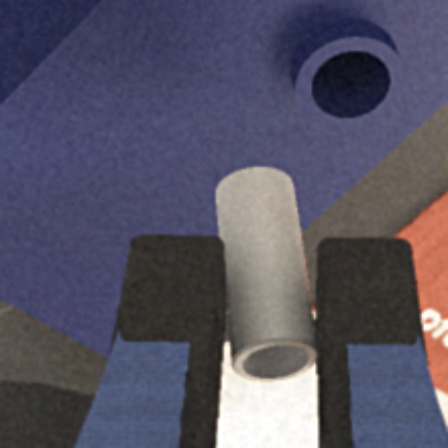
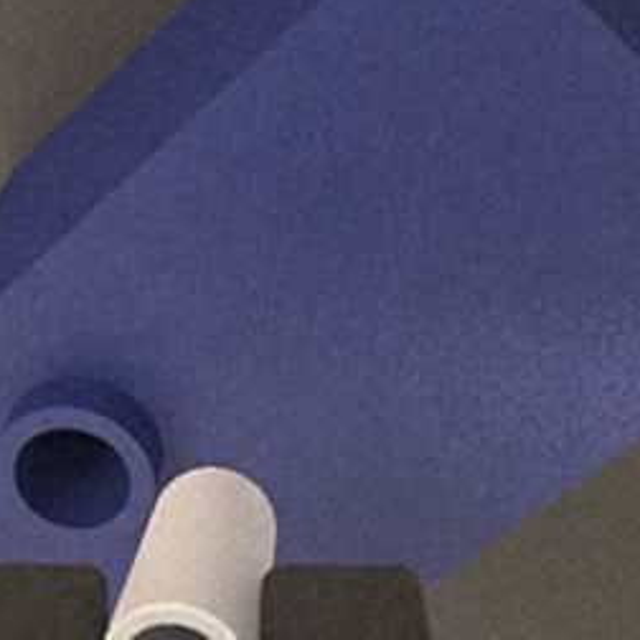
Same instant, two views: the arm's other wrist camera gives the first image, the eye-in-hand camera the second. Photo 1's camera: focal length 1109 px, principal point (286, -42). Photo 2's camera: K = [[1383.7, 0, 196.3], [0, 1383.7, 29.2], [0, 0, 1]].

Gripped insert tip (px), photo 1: (254, 190)
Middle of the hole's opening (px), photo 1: (351, 85)
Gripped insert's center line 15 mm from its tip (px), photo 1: (274, 352)
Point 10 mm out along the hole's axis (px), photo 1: (372, 150)
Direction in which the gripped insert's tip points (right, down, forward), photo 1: [-0.12, -0.68, 0.73]
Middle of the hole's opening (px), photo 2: (72, 479)
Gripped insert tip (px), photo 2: (214, 528)
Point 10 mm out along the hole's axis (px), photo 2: (32, 592)
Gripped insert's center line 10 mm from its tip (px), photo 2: (190, 617)
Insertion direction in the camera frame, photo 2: [0.13, -0.32, 0.94]
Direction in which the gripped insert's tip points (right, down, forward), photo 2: [0.13, -0.06, 0.99]
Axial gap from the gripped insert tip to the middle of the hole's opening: 8.7 mm
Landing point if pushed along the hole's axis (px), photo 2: (231, 433)
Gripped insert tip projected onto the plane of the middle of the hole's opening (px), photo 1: (244, 131)

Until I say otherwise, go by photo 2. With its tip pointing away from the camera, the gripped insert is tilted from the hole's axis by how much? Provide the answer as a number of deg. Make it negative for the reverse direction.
15.0

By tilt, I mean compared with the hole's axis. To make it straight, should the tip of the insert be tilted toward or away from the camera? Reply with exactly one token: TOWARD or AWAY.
TOWARD

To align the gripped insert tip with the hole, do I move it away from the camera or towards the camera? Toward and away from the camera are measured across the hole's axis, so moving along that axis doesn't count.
Away

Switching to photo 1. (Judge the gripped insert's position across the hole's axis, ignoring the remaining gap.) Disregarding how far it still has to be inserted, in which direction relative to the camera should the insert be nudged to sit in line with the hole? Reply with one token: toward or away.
toward

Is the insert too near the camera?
No

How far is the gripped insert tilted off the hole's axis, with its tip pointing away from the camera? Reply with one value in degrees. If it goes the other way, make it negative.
-15.0

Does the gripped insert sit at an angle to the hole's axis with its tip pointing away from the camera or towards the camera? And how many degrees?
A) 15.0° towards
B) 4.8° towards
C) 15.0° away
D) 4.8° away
A
